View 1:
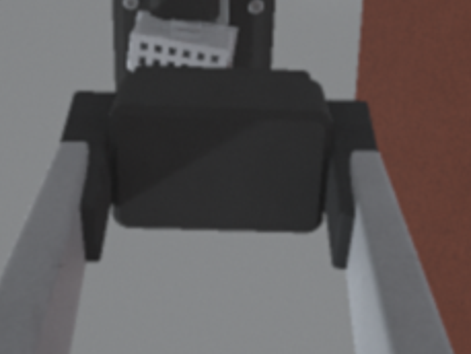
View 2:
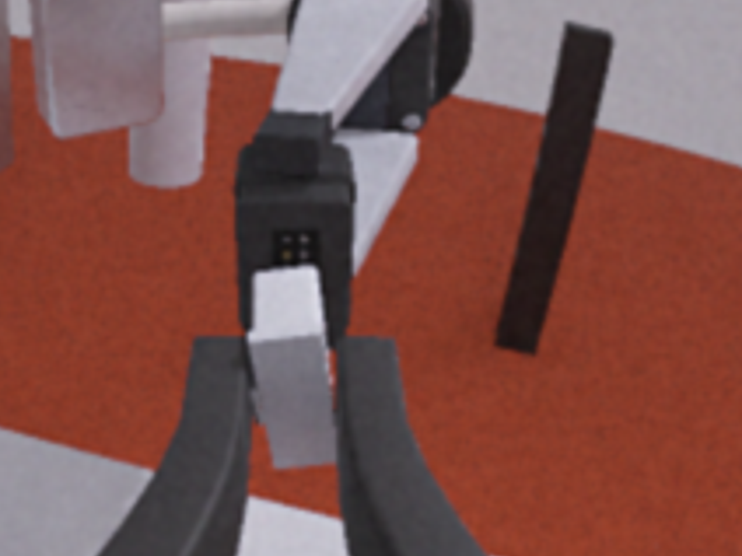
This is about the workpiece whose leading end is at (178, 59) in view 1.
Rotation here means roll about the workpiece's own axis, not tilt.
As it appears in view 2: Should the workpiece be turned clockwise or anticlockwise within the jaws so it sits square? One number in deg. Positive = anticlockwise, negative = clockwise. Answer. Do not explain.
-7
